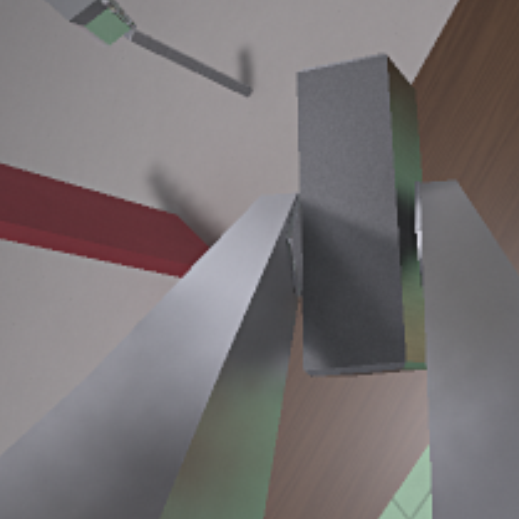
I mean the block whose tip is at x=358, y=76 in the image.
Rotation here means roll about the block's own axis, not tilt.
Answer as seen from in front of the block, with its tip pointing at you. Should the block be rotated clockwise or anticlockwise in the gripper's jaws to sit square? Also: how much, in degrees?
15° anticlockwise
